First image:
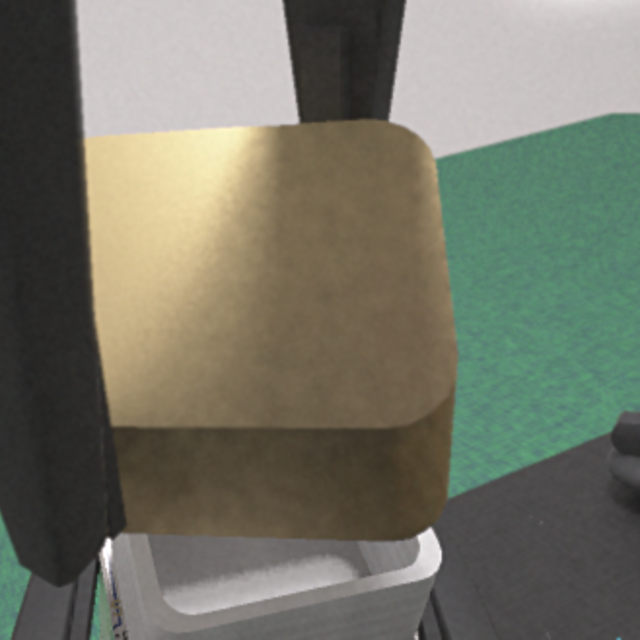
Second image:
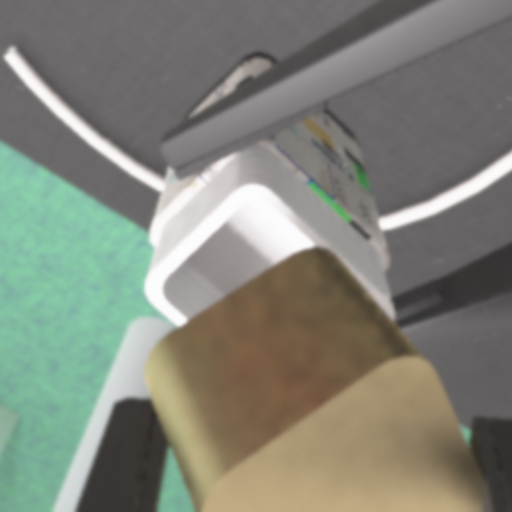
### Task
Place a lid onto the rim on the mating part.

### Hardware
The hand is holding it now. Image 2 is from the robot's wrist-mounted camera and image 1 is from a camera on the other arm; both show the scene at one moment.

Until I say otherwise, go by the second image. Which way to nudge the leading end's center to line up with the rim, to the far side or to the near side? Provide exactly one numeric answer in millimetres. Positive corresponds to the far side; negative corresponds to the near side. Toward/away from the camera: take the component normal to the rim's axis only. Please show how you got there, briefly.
The second image: leading end at (283,387), rim at (271,301)
The first image: leading end at (255,391), rim at (269,498)
Let g be the gap along the axis, d the offset away from the second image's camera, and s the offset to the right in the second image
s ≈ 1.8 mm
In the second image it looks 13.1 mm out along the axis: 0.5 g + 0.87 d - 0.01 s = 13.1
In the first image it looks -3.8 mm across the axis (right is positive): -0.95 d - 0.31 s = -3.8
Solving: g = 20.3 mm, d = 3.4 mm
Answer: -3.4

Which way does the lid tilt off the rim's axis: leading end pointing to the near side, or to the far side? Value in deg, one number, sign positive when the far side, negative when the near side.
-4

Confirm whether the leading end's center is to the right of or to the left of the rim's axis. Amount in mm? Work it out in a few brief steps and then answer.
Leading end at (283,387), rim at (271,301)
Gap along the axis ≈ 20.4 mm
Pushed straight on, it lands at (281,318)
Its miss has a component of 10.1 px right
Scale that way ≈ 5.45 px/mm
Offset = 10.1 / 5.45 = 1.9 mm
Answer: 1.9 mm right

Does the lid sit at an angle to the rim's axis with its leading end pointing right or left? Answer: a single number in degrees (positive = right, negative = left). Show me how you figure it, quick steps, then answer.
Leading end at (283,387)
20 mm back along its center line: (336,476)
If it were straight, that would be at (286,476)
The difference has a component of 50.8 px right
At about 7.11 px/mm, that's 50.8 / 7.11 = 7.1 mm
Its rear end leans asin(7.1 / 20) = 21° that way, so its leading end points left
Answer: -21

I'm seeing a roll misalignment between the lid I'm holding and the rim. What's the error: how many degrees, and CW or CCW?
21° CW

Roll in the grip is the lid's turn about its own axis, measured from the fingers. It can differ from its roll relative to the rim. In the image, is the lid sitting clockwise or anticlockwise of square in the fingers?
anticlockwise
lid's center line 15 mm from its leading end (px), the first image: (237,329)
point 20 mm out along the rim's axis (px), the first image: (286,395)
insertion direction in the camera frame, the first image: [-0.06, 0.85, 0.53]
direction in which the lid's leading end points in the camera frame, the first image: [0.18, 0.65, 0.73]
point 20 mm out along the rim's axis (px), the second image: (271,367)
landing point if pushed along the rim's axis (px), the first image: (241,497)

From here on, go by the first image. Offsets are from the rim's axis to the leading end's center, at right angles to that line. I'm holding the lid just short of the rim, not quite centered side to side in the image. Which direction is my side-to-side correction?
Rightward.

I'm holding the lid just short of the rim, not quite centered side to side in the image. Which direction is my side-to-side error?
Leftward.
